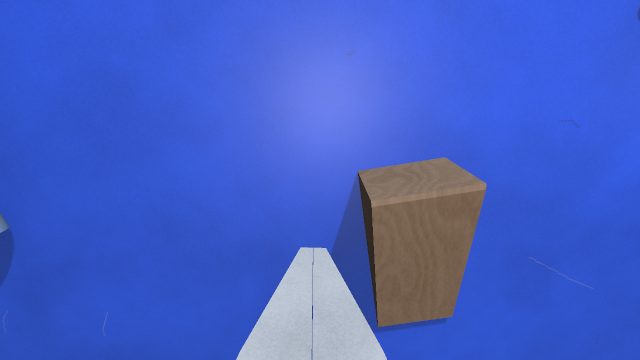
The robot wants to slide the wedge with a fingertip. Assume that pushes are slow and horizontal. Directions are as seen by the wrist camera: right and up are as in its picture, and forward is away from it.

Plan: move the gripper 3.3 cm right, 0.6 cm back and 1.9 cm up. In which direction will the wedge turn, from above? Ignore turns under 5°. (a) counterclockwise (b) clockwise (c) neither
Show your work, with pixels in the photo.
The push goes from (313, 256) to (394, 211).
In the photo, it goes mostly right.
The center of mass is at (413, 238). Projected to the push's height, it's at (410, 233).
The push's line passes above the center of mass.
Pushing right, above the center of mass, turns it clockwise.
Answer: b

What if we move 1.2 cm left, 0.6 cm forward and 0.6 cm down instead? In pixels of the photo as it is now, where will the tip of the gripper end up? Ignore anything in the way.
(287, 265)
